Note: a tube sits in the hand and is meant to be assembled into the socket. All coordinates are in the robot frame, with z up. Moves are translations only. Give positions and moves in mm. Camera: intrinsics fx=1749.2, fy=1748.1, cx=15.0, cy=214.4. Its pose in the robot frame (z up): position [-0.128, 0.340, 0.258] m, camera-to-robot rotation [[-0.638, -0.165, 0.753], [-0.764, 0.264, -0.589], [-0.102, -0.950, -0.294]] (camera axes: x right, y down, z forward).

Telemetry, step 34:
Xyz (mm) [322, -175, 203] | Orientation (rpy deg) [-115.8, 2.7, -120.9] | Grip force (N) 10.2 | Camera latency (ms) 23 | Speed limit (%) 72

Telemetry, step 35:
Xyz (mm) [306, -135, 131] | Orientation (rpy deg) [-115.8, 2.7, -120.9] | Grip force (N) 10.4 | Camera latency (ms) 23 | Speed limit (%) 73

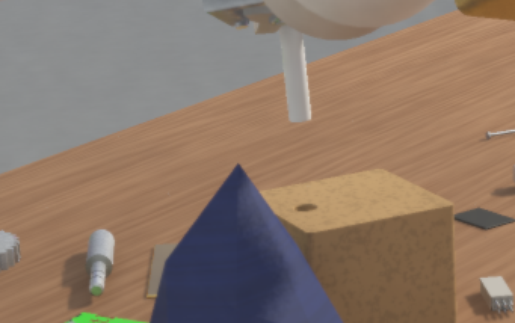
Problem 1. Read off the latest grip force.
10.4 N
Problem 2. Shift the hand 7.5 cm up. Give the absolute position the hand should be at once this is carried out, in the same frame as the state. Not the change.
[306, -135, 206]
